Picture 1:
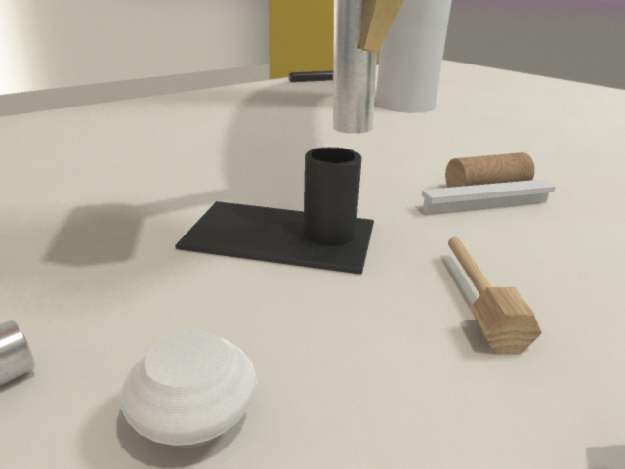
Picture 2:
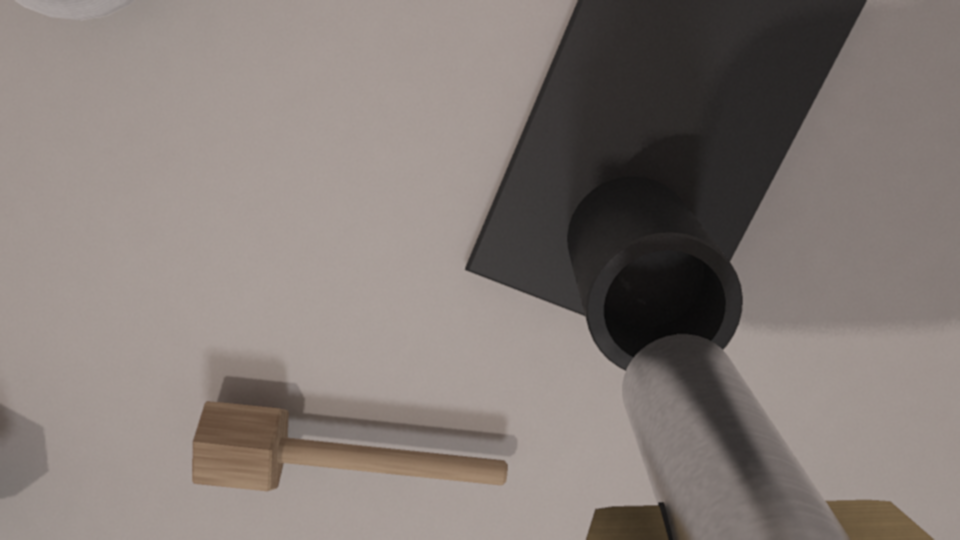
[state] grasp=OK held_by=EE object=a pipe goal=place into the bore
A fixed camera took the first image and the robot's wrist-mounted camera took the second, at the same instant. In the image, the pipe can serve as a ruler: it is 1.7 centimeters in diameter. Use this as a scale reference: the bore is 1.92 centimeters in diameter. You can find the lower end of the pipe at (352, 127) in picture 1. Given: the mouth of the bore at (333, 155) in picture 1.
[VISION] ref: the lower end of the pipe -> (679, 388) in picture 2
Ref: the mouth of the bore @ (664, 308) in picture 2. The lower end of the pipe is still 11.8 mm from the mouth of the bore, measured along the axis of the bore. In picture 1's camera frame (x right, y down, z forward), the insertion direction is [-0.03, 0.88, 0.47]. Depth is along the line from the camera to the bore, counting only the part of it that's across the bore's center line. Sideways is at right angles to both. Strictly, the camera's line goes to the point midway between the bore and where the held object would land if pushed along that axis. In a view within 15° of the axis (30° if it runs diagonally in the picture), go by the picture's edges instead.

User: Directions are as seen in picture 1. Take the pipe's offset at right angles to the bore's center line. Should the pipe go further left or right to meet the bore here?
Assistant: left
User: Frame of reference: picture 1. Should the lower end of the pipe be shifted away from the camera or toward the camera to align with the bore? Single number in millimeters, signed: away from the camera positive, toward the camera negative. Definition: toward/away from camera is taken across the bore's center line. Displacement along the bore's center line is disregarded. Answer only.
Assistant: -3
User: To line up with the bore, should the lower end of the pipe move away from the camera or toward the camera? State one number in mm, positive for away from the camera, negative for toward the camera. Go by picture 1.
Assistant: -3
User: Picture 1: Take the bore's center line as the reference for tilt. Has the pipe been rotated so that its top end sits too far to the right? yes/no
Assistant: no
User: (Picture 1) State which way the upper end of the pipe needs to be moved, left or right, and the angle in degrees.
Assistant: Right, 2 degrees
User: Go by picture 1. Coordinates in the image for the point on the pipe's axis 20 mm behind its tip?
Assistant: (354, 79)
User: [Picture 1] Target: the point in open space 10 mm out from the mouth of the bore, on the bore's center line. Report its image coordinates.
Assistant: (334, 132)
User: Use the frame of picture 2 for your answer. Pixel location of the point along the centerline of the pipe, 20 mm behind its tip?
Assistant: (711, 454)
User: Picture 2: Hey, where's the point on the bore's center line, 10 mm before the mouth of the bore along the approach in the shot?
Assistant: (676, 333)
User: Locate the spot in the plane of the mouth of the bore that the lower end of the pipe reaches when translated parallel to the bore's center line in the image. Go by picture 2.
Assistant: (665, 355)
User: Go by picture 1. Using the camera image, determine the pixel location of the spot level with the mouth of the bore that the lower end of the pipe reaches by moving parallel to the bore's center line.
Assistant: (351, 154)
